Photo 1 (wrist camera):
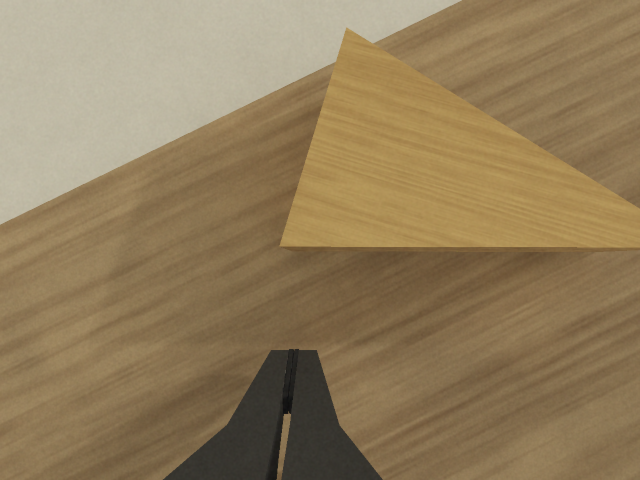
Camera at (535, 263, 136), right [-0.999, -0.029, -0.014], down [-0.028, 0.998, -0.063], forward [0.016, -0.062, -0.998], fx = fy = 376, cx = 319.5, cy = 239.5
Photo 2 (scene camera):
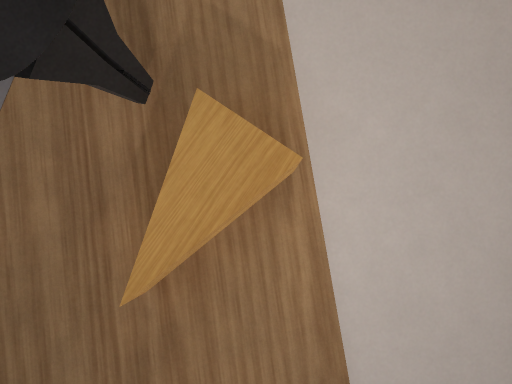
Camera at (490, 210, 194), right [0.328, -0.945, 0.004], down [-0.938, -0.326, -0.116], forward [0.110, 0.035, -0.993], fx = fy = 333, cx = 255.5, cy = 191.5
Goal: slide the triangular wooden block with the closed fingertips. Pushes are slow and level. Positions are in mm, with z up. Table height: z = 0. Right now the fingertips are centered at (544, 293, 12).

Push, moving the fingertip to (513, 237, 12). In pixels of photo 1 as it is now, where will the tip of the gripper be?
(393, 185)

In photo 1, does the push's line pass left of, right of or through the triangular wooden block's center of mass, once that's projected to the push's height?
Left of it

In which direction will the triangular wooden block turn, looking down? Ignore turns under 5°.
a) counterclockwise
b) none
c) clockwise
c

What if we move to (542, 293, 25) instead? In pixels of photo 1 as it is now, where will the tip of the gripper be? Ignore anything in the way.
(297, 366)
